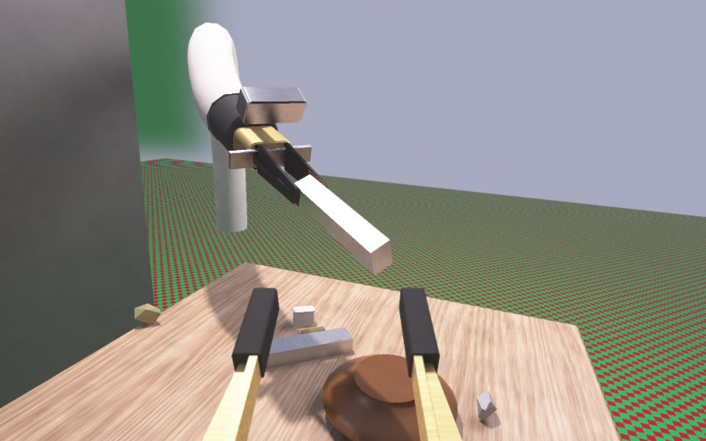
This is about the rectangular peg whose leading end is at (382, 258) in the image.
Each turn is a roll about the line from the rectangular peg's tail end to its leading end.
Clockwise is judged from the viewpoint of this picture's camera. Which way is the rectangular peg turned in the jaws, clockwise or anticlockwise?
Anticlockwise
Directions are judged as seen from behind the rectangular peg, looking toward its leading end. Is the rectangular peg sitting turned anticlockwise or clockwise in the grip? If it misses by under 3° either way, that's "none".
Clockwise
